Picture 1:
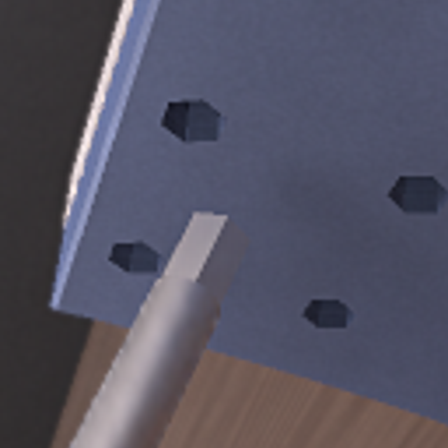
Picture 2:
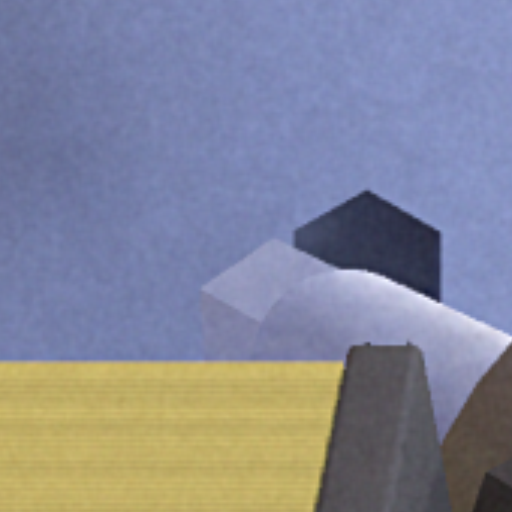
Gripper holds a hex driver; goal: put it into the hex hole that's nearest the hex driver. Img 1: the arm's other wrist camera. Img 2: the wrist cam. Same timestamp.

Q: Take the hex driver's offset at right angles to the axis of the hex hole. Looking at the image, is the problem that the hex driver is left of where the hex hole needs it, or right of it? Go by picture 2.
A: It's left of it.

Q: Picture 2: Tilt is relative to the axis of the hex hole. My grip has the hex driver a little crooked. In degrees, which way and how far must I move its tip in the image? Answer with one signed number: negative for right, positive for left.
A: -15.5°

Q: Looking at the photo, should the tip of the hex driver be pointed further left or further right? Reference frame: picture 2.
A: It should be pointed further right.

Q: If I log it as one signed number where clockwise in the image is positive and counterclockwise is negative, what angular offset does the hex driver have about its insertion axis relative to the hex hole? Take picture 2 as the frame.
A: -2.3°

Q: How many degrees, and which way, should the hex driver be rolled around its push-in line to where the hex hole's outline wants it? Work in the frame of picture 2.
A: 2.3° clockwise.

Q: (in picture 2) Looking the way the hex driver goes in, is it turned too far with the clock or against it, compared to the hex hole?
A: Against it
